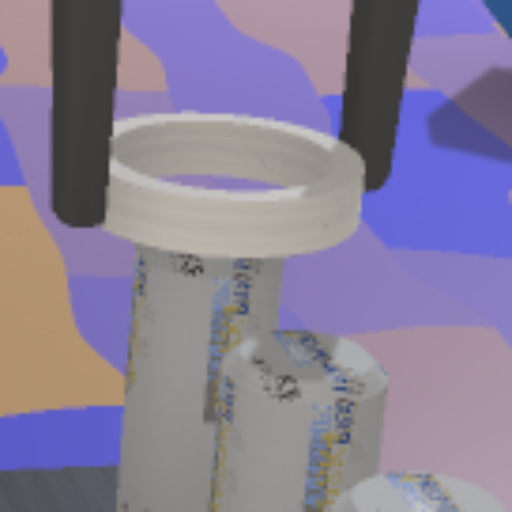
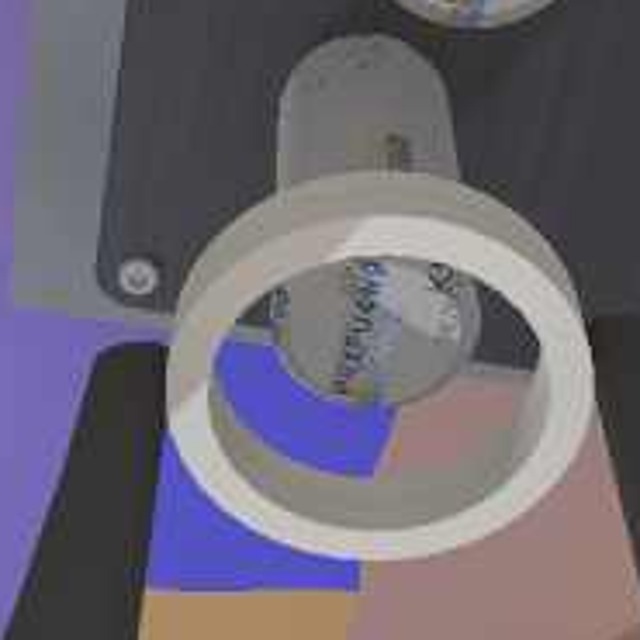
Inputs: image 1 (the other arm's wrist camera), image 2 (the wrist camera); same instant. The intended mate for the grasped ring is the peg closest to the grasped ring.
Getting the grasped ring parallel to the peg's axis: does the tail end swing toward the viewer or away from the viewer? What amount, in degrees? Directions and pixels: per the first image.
0°
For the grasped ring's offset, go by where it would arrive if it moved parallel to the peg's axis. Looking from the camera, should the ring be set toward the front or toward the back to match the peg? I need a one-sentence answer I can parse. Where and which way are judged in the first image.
It should be set toward the back.
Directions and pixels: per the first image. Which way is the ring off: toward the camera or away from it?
Toward the camera, 1.1 mm.
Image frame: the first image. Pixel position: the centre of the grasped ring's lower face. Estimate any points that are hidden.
(217, 210)
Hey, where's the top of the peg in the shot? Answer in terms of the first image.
(210, 238)
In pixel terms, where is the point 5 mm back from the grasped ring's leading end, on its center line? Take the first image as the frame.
(220, 174)
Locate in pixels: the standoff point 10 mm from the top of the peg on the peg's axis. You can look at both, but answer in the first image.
(216, 166)
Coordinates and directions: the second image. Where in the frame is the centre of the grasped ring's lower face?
(377, 351)
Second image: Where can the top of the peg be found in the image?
(375, 336)
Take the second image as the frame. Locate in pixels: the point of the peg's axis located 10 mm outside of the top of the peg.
(379, 400)
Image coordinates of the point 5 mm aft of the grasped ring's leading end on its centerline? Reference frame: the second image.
(378, 384)
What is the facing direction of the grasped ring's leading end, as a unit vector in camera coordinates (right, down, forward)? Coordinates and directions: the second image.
[-0.01, -0.61, 0.79]
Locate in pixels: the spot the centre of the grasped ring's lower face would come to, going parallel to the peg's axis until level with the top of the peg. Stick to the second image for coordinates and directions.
(375, 325)
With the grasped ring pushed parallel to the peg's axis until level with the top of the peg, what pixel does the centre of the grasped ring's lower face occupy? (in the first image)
(215, 241)
